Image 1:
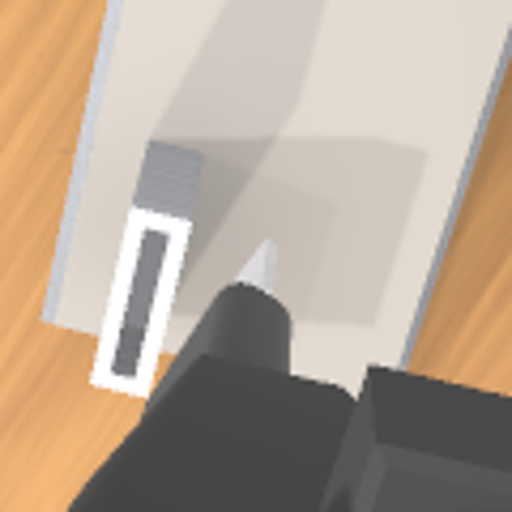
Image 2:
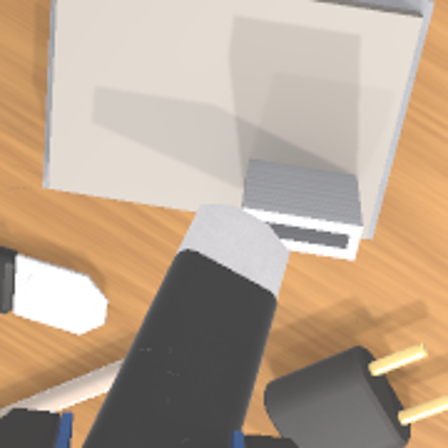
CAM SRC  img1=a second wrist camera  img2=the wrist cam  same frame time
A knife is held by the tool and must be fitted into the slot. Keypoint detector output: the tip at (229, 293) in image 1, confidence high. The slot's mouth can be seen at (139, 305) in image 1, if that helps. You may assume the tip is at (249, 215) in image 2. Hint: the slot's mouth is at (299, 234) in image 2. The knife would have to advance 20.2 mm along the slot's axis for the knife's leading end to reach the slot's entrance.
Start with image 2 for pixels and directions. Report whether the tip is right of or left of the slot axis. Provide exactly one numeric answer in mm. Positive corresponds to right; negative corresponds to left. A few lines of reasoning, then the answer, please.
Tip at (249, 215), slot at (299, 234)
Gap along the axis ≈ 20.2 mm
Pushed straight in, it lands at (253, 181)
Its miss has a component of 48.5 px left
Scale that way ≈ 4.08 px/mm
Offset = 48.5 / 4.08 = 11.9 mm
Answer: -11.9
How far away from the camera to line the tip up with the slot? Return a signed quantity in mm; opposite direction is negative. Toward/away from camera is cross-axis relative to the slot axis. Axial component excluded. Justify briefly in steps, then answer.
Image 2: tip at (249, 215), slot at (299, 234)
Image 1: tip at (229, 293), slot at (139, 305)
Let g be the gap along the axis, d the offset away from image 2's camera, and s the offset to the right in image 2
s ≈ -11.9 mm
In image 2 it looks -4.3 mm out along the axis: 0.42 g + 0.91 d + 0.05 s = -4.3
In image 1 it looks 11.8 mm across the axis (right is positive): -0.99 d + 0.11 s = 11.8
Solving: g = 19.9 mm, d = -13.2 mm
Answer: +13.2
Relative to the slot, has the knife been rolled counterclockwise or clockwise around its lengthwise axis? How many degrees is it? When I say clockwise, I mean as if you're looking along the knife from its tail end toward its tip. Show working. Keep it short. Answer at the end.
Across its tip, its midline runs from (233, 206) to (266, 225)
Matched to the slot, that would run from (231, 211) to (268, 219)
So it's rolled about 18° clockwise
Answer: clockwise, 18°
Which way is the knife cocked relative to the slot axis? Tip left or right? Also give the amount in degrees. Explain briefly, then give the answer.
Tip at (249, 215)
50 mm back along its center line: (206, 328)
If it were straight, that would be at (237, 326)
The difference has a component of 31.0 px left
At about 5.39 px/mm, that's 31.0 / 5.39 = 5.8 mm
Its tail end leans asin(5.8 / 50) = 7° that way, so its tip points right
Answer: right, 7°
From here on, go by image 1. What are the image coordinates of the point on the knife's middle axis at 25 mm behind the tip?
(220, 346)
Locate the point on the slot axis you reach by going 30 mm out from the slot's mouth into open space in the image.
(120, 388)
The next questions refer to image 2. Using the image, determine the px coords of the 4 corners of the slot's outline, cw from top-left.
(251, 219), (349, 235), (346, 249), (249, 233)
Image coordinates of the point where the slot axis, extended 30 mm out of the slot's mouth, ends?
(298, 290)
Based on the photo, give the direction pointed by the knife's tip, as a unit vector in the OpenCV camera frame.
[0.22, -0.59, 0.78]
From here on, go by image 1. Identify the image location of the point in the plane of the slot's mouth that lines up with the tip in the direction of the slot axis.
(234, 242)
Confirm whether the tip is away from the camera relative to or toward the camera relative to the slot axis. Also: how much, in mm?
toward, 12.5 mm
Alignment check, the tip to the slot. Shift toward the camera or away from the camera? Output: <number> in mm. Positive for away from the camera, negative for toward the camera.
+12.5
